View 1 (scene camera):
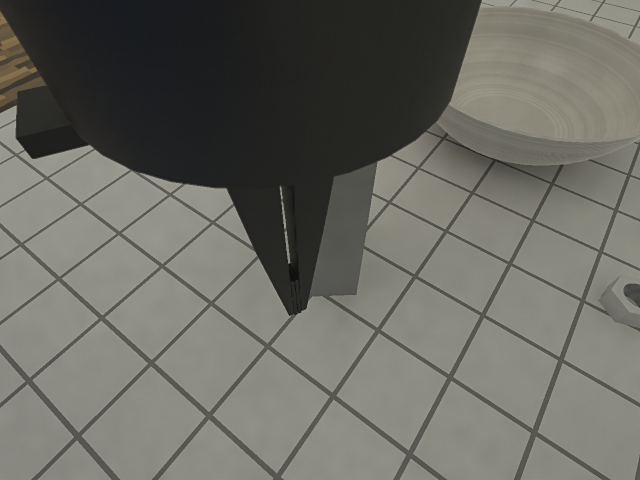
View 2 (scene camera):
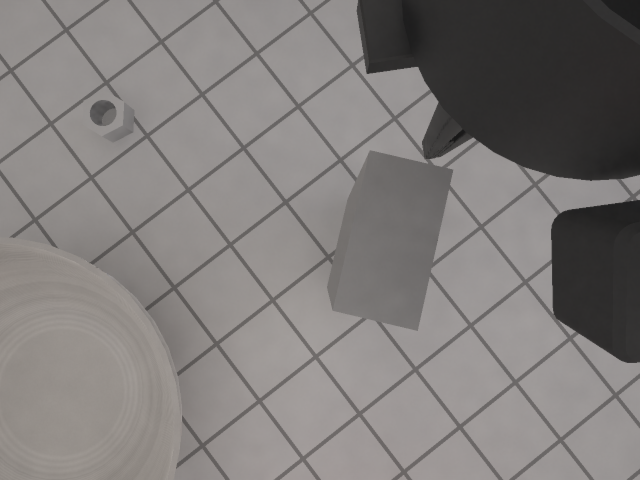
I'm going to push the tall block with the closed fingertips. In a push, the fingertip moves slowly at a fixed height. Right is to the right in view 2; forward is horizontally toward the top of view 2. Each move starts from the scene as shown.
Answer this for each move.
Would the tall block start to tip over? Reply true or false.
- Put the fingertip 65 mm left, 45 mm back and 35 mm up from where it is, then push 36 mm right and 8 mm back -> true
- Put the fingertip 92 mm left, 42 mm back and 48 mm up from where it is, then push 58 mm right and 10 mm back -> true
